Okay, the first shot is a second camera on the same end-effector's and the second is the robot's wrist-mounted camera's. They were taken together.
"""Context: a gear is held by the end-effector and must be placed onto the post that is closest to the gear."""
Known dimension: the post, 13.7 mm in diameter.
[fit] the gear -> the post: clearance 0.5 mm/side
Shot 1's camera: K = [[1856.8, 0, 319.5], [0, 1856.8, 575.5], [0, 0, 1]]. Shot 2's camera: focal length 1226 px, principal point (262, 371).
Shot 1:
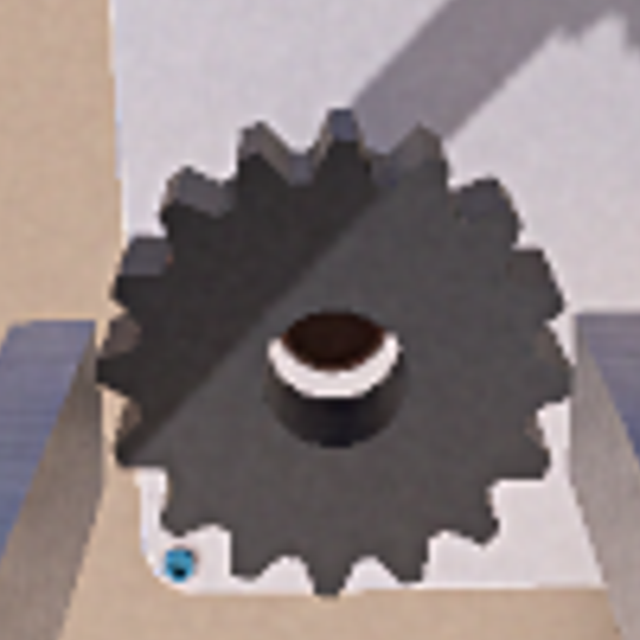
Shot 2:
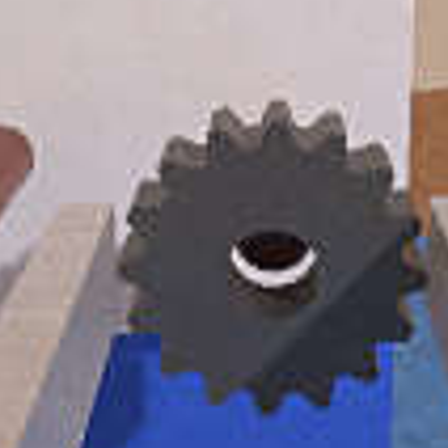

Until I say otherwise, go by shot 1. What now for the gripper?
It's lined up and straight, so slide it straight on.

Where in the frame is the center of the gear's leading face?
(333, 334)

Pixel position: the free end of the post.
(332, 318)

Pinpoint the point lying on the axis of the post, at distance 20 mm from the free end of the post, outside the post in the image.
(334, 373)

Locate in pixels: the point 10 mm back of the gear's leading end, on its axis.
(334, 362)

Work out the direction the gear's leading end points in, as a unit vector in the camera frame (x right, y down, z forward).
[-0.01, -0.41, 0.91]

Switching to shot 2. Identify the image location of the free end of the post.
(273, 237)

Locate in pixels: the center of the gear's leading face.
(273, 244)

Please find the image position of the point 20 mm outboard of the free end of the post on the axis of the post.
(273, 276)

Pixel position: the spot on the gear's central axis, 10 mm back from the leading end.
(272, 263)

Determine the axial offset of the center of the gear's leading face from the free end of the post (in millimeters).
5.0

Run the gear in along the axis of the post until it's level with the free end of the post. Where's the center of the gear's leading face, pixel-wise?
(273, 235)

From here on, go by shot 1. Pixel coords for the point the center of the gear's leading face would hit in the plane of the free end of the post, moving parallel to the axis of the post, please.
(332, 321)
